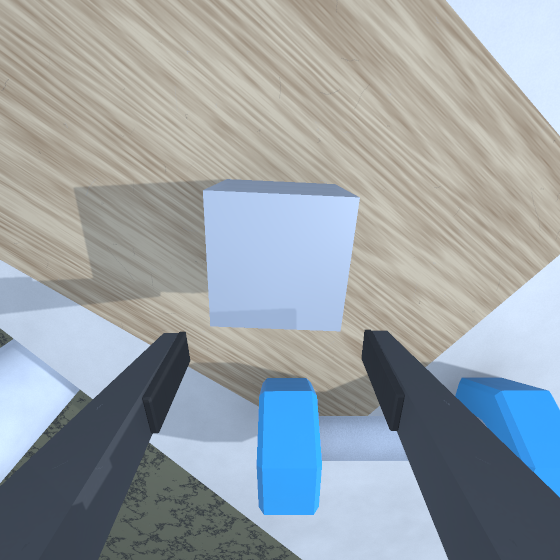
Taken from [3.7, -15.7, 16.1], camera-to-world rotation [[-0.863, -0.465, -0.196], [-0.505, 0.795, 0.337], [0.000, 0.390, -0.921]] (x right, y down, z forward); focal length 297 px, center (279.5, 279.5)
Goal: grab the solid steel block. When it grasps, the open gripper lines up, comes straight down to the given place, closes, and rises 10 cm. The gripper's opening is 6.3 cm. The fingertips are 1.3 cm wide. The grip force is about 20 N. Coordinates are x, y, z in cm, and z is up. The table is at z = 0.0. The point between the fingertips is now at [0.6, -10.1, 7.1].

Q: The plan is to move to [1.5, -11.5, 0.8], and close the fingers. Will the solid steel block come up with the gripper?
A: Yes

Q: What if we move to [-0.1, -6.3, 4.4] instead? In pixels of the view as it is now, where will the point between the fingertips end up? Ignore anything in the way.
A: [251, 375]

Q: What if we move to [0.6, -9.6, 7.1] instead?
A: [268, 354]

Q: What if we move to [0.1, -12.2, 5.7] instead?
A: [315, 291]
